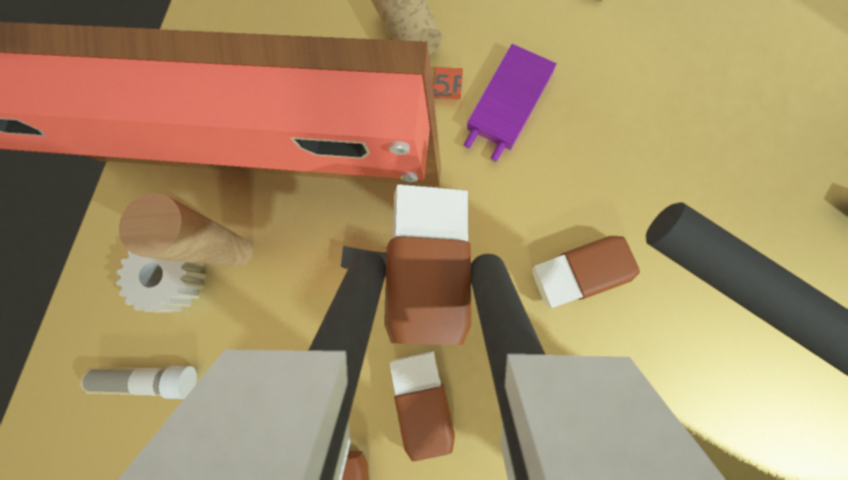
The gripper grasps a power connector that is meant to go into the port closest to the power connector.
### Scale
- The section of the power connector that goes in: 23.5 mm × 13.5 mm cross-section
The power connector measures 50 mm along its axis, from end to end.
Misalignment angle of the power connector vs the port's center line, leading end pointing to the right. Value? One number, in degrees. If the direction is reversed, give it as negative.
-4.3

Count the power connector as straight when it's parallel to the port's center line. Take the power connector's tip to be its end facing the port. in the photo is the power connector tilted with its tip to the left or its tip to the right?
left

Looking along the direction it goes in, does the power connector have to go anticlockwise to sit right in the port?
Yes

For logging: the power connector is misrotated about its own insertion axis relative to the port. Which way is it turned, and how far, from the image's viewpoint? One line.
clockwise 15.6 degrees

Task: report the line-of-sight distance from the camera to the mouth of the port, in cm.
16.3 cm

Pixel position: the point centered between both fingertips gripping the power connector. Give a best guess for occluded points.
(427, 268)

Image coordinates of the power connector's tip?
(428, 194)

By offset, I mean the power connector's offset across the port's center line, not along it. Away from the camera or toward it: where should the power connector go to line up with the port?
Away from it

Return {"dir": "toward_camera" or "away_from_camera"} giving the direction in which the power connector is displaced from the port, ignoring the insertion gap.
{"dir": "toward_camera"}

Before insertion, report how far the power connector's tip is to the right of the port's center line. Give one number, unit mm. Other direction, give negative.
34.7

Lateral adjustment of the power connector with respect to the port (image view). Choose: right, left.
Left

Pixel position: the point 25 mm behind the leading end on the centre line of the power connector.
(427, 265)

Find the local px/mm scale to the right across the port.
2.9

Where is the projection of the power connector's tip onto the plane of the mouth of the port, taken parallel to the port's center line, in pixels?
(432, 157)

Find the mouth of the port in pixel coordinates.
(333, 148)

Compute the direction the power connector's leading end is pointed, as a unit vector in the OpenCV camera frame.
[0.02, -0.97, 0.23]

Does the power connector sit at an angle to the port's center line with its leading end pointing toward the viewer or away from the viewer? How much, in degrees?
4.0 degrees away

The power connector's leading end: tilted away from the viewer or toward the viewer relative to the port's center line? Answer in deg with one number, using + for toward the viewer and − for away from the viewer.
-4.0
